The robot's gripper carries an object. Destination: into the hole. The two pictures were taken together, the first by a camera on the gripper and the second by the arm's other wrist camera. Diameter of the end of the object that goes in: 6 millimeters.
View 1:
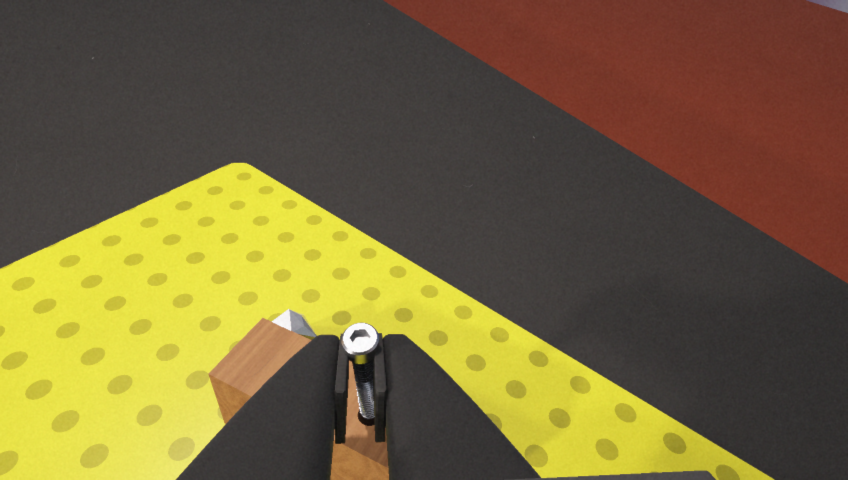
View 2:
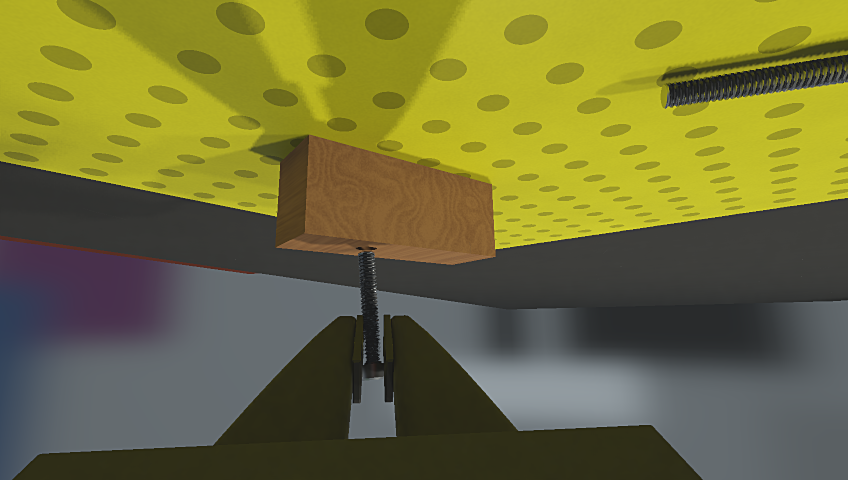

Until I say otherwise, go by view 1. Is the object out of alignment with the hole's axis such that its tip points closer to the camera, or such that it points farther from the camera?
Farther
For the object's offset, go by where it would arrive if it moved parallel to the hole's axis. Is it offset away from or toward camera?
Away
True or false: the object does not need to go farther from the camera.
True
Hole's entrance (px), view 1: (369, 414)
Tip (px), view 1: (369, 409)
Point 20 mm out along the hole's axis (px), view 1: (370, 377)
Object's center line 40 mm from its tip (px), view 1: (360, 342)
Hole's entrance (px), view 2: (366, 248)
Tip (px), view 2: (366, 253)
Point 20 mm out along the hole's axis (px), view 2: (365, 306)
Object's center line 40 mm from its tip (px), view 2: (373, 371)
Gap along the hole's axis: 1 mm
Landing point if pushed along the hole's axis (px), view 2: (366, 248)
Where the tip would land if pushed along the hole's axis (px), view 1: (369, 412)
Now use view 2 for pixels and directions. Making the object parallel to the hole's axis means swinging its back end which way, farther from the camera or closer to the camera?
Farther
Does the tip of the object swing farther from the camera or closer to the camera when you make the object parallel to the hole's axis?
Closer
